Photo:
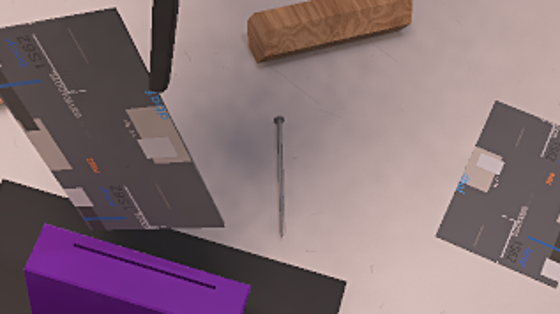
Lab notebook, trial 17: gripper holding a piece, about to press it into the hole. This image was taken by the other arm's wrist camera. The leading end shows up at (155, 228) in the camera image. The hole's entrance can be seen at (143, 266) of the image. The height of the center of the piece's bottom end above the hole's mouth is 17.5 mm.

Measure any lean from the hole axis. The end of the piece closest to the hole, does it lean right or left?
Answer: It leans right.
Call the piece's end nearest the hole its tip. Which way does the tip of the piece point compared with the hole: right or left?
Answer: Right
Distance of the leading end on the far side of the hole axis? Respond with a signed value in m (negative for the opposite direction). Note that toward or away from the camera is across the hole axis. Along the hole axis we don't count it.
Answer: 0.0051
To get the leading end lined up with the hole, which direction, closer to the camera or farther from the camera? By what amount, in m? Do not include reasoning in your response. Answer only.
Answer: 0.0051 m closer
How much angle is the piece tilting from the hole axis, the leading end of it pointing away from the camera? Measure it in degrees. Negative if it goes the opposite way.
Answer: -10
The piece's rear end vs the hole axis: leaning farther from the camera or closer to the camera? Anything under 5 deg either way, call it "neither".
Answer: Farther
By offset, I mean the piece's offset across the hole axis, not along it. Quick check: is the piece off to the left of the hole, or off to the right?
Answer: It's off to the right.
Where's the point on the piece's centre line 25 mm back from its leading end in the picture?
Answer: (125, 178)
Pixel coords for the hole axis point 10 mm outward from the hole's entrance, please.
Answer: (144, 251)
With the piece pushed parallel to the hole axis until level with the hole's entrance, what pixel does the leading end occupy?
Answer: (153, 254)
